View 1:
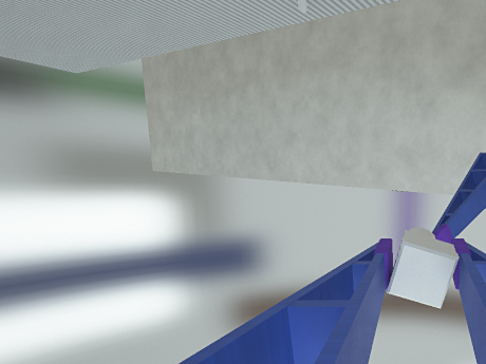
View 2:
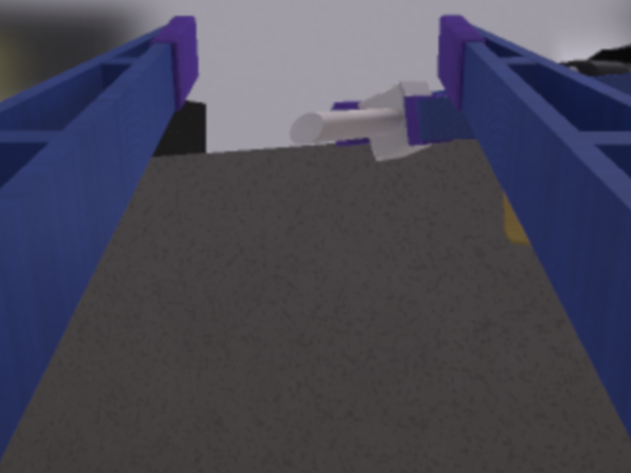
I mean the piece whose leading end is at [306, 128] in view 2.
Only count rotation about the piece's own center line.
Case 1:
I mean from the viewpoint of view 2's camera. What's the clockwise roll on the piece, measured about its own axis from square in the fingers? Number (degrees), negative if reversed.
-18
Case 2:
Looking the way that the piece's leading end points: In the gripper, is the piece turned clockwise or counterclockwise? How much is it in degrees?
18 degrees clockwise
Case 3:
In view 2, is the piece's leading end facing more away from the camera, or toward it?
Toward
